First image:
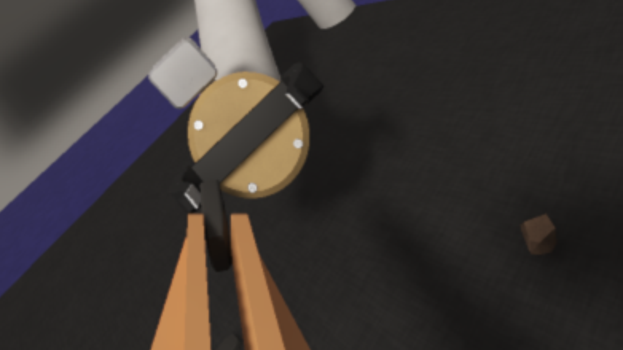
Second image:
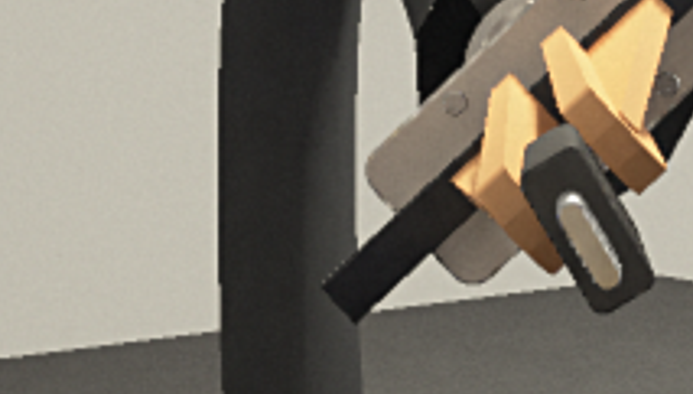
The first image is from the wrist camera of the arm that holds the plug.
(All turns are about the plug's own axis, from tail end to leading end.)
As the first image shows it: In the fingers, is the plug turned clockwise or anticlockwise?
Anticlockwise
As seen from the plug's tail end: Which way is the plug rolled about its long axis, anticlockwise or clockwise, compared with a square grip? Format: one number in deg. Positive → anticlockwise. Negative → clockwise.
12
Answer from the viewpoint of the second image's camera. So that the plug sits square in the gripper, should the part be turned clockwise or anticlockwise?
Anticlockwise
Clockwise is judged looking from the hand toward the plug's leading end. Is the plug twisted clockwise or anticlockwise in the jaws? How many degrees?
Anticlockwise, 12°
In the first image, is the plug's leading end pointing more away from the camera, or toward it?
Away
